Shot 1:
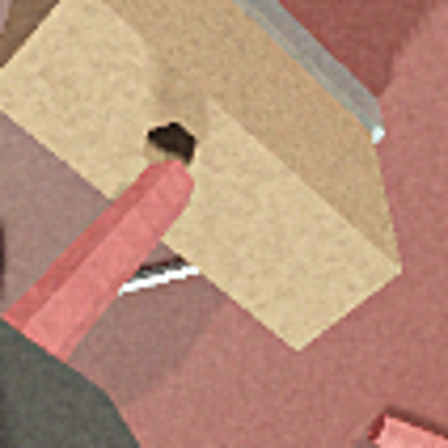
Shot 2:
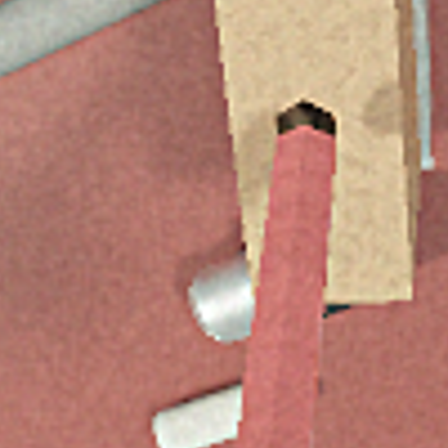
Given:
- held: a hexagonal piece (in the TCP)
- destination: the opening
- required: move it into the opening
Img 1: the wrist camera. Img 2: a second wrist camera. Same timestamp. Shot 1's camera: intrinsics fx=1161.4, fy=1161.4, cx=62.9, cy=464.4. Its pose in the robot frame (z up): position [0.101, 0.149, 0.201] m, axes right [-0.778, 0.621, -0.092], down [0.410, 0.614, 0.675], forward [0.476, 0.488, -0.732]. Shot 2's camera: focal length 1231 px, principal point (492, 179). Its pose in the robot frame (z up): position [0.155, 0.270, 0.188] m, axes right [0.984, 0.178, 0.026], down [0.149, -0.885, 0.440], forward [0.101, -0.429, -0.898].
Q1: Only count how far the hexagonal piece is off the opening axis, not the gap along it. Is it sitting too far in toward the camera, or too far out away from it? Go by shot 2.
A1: Too far in toward the camera
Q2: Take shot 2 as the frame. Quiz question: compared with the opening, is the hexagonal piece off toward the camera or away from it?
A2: Toward it
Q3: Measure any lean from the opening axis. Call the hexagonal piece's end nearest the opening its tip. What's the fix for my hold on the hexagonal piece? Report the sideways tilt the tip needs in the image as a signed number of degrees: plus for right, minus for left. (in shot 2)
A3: 5.9°
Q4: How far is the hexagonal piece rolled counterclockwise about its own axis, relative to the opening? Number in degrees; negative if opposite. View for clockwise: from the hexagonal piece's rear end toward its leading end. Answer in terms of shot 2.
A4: -3.5
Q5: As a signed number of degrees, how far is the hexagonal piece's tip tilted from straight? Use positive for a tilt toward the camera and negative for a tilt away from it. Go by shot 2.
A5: +17.1°
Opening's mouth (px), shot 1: (169, 148)
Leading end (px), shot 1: (168, 185)
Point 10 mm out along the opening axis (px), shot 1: (167, 185)
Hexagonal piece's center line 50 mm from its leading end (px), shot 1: (37, 334)
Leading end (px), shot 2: (306, 149)
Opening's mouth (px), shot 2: (306, 130)
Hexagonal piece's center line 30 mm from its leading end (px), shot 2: (283, 365)
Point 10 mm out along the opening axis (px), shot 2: (296, 167)
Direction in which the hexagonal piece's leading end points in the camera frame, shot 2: [-0.04, -0.70, 0.72]
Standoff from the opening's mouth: 7.6 mm
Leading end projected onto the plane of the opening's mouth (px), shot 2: (313, 122)
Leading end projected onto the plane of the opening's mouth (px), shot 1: (170, 157)
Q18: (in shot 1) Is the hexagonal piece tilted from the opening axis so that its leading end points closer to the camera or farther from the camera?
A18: Farther
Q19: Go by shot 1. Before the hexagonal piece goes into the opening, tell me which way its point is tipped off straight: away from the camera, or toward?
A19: Away
